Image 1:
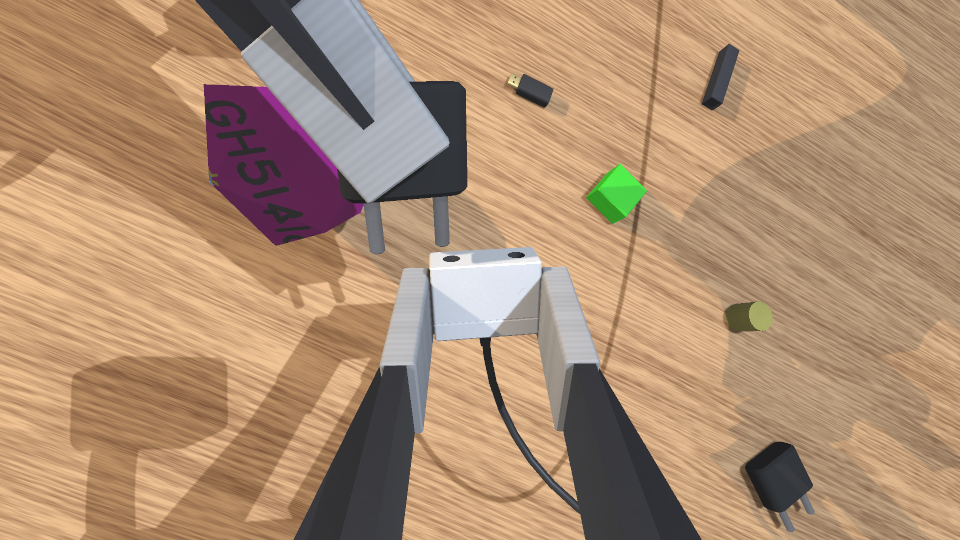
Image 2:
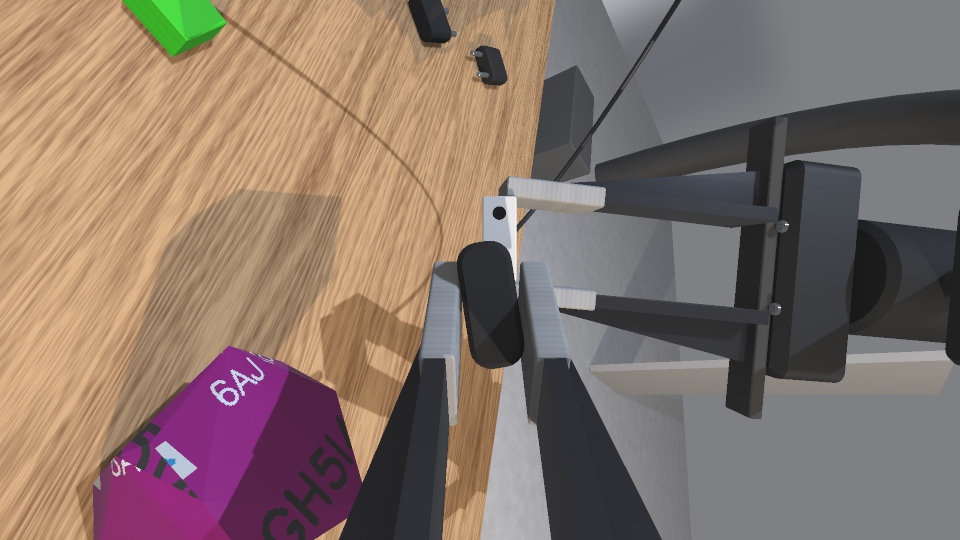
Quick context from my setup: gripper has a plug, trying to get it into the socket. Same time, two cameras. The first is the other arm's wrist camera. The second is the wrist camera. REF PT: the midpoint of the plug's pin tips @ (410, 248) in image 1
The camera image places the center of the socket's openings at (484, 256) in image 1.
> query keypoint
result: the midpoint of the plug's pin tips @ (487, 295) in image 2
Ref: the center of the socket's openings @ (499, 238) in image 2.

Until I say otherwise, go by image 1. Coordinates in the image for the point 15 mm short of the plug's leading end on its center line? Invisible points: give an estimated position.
(406, 198)
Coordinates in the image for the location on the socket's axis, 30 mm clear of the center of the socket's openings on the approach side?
(482, 151)
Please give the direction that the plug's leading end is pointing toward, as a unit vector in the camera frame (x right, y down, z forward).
[0.01, 0.89, 0.45]
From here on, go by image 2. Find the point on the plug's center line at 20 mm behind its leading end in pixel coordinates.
(488, 299)
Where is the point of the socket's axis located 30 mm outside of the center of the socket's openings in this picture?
(498, 231)
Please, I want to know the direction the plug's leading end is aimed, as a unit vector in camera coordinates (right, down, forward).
[0.00, 0.01, 1.00]
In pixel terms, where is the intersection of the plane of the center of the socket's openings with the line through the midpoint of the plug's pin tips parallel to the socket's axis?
(487, 295)
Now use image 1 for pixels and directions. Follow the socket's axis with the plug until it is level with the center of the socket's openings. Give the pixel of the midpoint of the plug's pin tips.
(411, 255)
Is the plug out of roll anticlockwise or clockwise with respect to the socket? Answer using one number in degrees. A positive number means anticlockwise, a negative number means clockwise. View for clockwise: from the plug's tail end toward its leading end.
9
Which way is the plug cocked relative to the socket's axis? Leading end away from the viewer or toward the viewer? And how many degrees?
away, 4°
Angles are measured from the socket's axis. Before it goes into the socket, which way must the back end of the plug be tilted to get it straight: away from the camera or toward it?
The back end must be tilted 4° away from the camera.
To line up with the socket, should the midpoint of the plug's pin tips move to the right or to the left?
right
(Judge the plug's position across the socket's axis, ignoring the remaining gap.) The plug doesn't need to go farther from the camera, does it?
No, it doesn't.
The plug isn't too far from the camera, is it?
Yes, it is.
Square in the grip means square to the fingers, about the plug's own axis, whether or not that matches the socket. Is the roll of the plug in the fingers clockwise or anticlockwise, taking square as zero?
anticlockwise
